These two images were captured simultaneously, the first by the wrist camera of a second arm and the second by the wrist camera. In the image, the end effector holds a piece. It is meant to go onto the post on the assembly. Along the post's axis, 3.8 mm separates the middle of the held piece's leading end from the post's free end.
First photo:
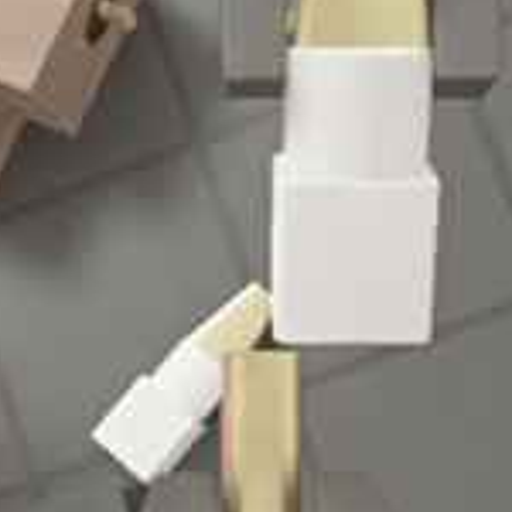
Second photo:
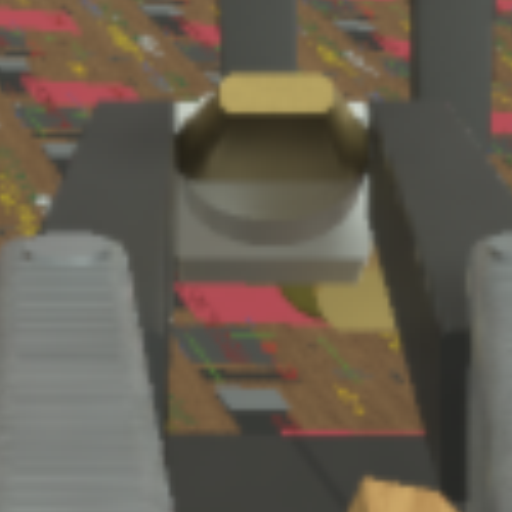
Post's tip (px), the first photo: (261, 353)
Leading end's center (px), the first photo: (347, 322)
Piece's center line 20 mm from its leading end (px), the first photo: (355, 133)
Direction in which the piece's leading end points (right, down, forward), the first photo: [-0.01, 0.94, 0.34]
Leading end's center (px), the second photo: (268, 213)
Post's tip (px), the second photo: (368, 299)
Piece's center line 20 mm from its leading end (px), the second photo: (271, 170)
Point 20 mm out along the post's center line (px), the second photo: (386, 344)
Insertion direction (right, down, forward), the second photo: [0.02, 0.01, 1.00]
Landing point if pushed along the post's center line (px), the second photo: (267, 207)
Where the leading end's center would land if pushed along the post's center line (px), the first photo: (347, 359)

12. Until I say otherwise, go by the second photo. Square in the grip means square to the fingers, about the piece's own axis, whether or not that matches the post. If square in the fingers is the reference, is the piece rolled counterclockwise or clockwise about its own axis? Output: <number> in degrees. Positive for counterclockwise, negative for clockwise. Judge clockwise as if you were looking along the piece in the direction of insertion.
0

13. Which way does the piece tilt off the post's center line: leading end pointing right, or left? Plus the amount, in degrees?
1 degree right

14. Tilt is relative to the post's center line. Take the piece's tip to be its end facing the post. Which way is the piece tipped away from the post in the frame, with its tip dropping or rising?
dropping

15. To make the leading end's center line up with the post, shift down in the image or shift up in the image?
Down

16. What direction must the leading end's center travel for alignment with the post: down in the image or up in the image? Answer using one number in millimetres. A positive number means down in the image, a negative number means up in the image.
7.8
